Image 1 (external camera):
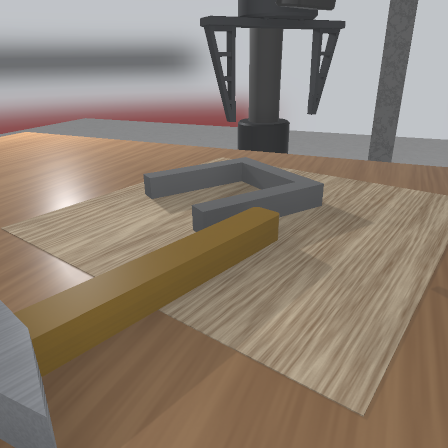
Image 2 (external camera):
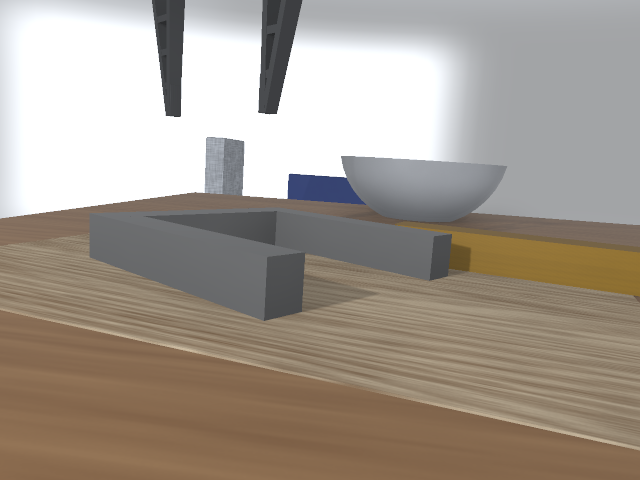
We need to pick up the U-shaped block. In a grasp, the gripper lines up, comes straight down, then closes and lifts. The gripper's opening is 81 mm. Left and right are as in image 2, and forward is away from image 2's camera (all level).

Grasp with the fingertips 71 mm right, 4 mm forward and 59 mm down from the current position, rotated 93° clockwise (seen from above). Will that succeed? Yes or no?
Yes
